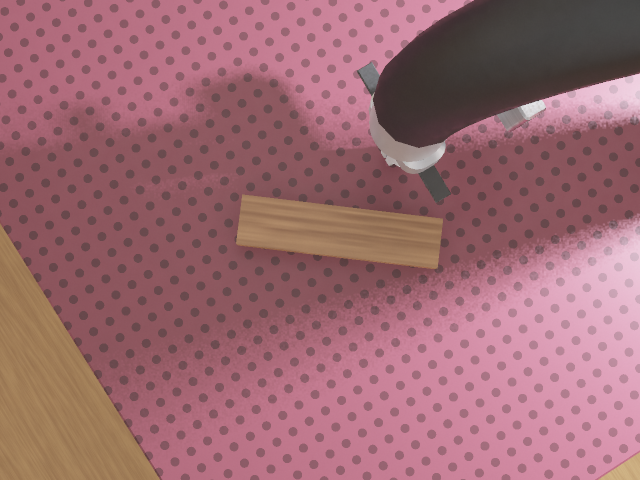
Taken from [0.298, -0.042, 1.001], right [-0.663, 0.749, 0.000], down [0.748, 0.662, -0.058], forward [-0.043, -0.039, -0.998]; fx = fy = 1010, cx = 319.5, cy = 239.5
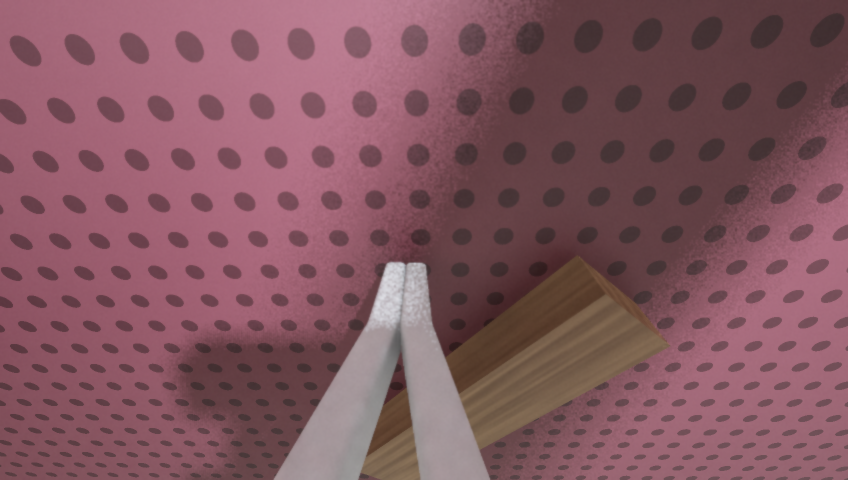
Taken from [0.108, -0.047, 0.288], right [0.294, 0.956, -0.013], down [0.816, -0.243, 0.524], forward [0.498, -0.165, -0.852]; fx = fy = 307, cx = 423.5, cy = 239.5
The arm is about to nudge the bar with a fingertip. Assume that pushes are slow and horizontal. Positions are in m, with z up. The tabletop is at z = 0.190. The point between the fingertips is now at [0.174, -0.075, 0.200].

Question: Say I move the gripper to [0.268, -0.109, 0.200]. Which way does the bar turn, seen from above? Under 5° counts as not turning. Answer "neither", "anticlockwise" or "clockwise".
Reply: anticlockwise

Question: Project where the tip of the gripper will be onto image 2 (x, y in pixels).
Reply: [402, 426]

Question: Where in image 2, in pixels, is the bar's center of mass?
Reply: [475, 395]
